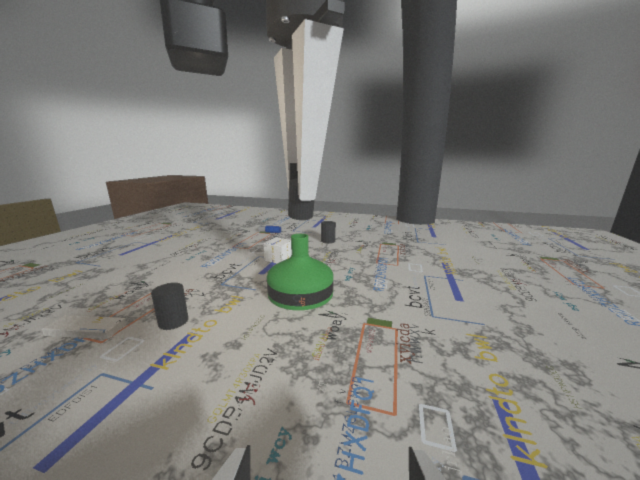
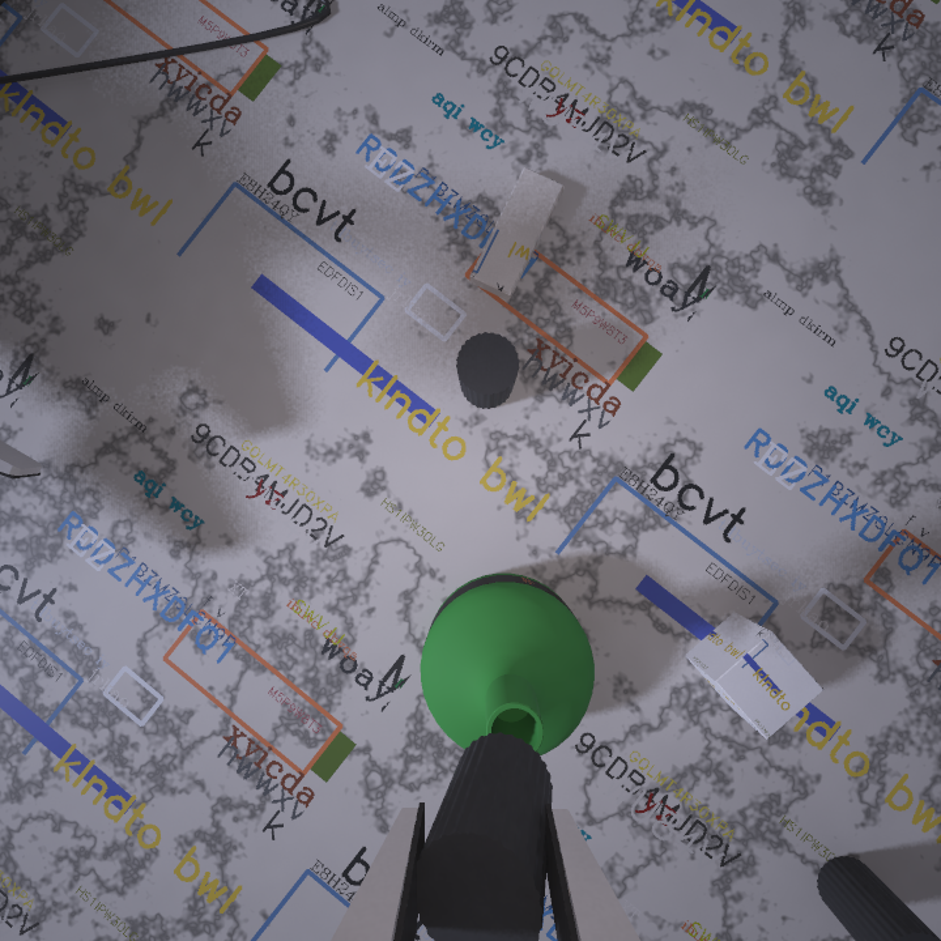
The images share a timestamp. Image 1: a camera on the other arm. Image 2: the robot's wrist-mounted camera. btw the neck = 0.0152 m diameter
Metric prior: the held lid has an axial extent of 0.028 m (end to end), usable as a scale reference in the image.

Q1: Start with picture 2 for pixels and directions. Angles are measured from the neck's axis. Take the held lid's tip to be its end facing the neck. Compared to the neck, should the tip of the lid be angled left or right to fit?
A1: Left.
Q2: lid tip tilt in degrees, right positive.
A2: 12
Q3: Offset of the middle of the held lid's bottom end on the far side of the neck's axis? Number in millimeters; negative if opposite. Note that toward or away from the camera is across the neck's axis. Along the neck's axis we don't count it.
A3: -0.5
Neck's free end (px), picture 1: (299, 235)
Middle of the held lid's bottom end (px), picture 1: (300, 215)
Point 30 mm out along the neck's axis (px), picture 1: (299, 201)
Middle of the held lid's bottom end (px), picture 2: (503, 781)
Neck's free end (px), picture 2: (514, 732)
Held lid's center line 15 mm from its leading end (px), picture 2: (490, 835)
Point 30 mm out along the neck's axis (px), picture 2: (526, 821)
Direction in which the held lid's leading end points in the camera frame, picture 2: [0.23, 0.03, 0.97]
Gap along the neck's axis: 19.1 mm
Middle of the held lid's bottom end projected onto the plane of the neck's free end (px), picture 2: (500, 731)
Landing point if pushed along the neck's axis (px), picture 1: (300, 237)
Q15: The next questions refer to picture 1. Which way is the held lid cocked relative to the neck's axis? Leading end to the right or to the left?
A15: Left
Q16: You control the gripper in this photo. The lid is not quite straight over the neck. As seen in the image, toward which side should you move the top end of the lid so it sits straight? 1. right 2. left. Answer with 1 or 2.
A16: 2
